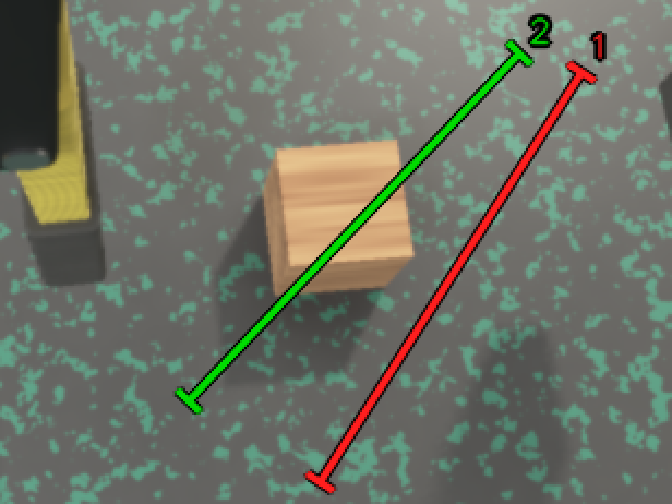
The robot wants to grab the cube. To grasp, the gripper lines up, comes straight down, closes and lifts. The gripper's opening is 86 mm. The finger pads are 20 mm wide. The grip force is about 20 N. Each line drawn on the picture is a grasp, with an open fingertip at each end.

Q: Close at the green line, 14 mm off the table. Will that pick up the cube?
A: Yes.
